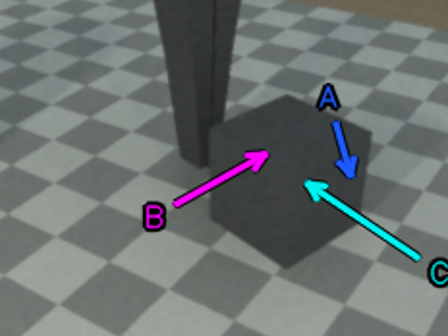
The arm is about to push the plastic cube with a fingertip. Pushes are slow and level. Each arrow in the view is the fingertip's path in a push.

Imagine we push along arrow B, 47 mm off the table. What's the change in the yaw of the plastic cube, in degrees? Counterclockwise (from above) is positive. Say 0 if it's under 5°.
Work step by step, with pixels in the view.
The push goes from (176, 203) to (264, 154).
In the view, it goes mostly right.
The center of mass is at (286, 177). Projected to the push's height, it's at (289, 140).
The push's line passes through the center of mass.
Pushing right, through the center of mass, slides it with almost no turn.
Answer: 0
